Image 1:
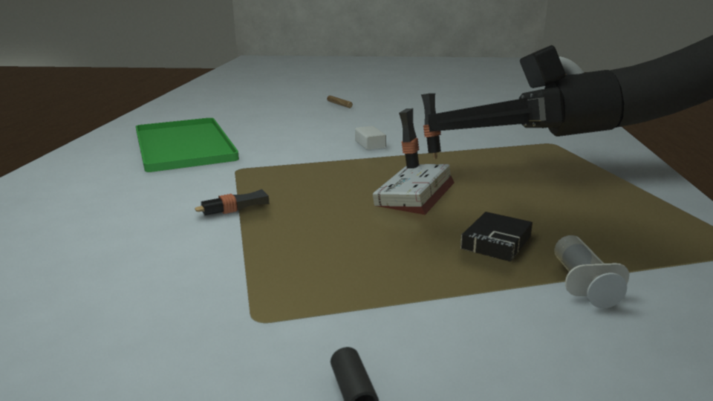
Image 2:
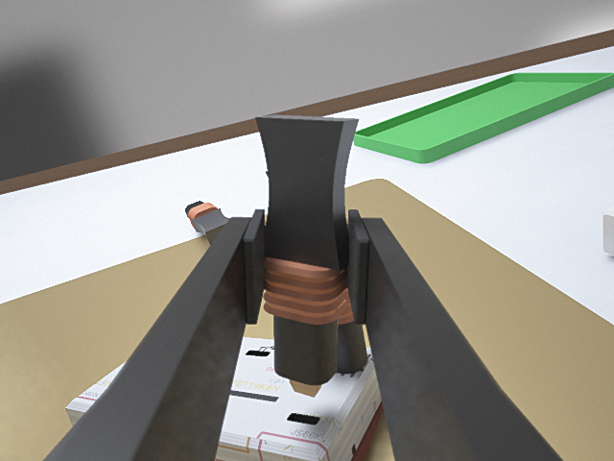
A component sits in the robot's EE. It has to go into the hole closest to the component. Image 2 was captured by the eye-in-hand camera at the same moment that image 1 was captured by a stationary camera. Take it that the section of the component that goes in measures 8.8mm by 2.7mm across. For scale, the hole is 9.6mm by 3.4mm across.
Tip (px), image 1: (435, 159)
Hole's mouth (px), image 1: (436, 166)
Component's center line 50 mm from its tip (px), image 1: (430, 114)
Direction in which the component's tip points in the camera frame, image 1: [0.13, 0.98, 0.13]
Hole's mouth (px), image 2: (303, 418)
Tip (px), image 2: (305, 392)
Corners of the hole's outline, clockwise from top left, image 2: (291, 412), (321, 417), (316, 425), (285, 420)
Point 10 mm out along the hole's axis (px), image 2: (296, 387)
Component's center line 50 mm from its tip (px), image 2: (306, 213)
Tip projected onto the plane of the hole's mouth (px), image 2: (310, 417)
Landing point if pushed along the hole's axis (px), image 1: (436, 165)
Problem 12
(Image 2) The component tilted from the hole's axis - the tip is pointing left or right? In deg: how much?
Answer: Left, 11 degrees
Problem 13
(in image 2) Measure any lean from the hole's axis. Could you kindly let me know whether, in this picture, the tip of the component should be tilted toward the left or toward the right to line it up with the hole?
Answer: The tip should be tilted toward the right.
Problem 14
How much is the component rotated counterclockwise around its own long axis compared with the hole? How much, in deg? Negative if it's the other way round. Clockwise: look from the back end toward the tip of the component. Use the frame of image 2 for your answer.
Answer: 0
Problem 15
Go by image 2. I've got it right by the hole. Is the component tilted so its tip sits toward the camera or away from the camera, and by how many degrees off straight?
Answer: Tip away from the camera, 3°
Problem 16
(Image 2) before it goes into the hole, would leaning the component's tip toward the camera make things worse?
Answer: no
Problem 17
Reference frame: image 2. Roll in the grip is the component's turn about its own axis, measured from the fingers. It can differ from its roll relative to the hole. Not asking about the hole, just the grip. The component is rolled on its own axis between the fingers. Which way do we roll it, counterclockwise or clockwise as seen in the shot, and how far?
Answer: Counterclockwise, 26°
